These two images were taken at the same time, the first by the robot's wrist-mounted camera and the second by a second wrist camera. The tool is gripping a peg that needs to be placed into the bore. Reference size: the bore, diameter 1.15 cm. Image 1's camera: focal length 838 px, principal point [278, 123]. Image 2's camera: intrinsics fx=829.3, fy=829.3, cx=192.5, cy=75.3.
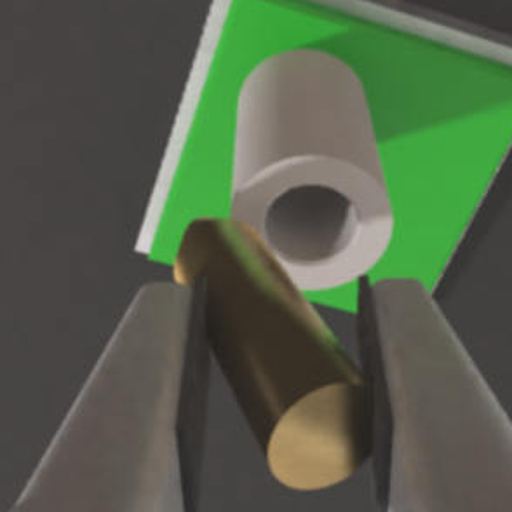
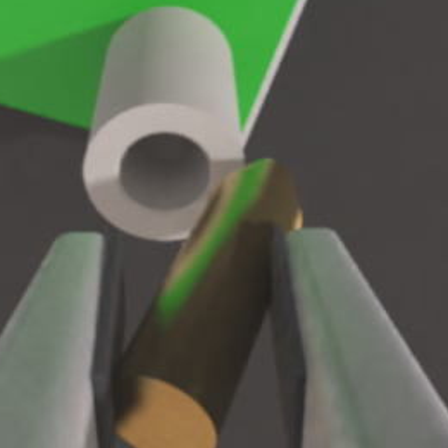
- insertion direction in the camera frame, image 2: [-0.01, -0.44, 0.90]
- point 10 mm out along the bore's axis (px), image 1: [315, 277]
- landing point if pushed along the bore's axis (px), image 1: [204, 229]
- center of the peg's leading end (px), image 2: [271, 176]
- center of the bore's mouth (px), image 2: [164, 174]
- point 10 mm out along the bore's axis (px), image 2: [162, 222]
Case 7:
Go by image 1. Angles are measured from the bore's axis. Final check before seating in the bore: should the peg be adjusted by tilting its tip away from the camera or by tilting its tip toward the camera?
It should be adjusted by tilting its tip 6.3° toward the camera.
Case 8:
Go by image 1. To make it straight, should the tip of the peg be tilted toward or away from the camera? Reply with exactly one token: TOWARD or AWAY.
TOWARD
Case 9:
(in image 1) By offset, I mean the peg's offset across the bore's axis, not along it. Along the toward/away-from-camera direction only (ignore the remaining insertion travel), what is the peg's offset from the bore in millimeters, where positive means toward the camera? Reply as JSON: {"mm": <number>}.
{"mm": -0.8}
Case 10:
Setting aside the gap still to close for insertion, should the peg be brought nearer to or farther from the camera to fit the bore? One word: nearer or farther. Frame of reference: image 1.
nearer
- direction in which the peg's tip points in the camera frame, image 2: [0.35, -0.49, 0.80]
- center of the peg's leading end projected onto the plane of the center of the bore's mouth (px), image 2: [270, 171]
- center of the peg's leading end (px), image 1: [203, 234]
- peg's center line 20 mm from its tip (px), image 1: [260, 326]
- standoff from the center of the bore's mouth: 1.1 mm
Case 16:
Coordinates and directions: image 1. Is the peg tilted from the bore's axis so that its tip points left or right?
left
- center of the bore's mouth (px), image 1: [311, 225]
